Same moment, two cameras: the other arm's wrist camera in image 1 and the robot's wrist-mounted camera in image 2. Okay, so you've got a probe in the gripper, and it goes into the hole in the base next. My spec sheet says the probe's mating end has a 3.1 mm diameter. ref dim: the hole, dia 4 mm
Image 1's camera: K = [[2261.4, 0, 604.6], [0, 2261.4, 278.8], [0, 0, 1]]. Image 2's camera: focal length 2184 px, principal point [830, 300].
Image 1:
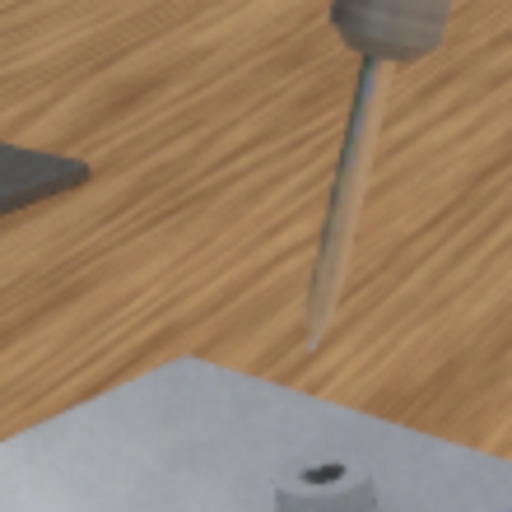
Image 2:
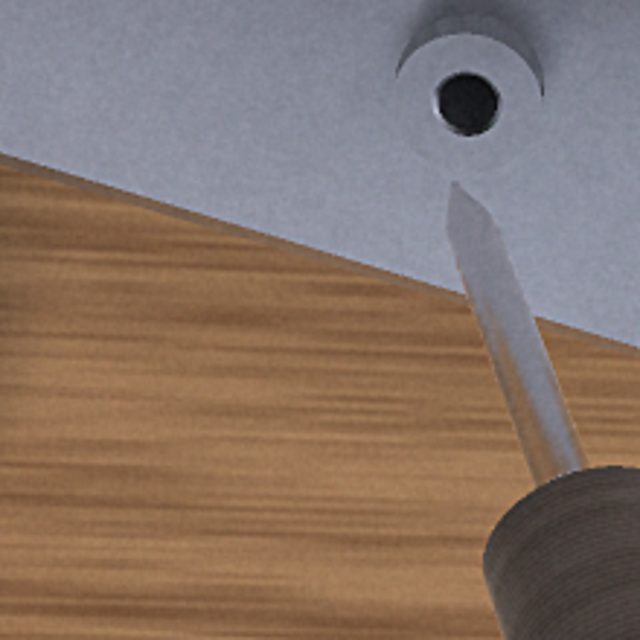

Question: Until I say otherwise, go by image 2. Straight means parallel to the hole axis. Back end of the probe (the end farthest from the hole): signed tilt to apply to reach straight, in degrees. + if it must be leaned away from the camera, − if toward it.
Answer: -11°
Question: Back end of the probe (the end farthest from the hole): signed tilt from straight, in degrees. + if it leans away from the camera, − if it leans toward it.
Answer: 11°
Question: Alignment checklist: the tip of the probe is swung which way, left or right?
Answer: left
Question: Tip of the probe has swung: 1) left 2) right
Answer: 1
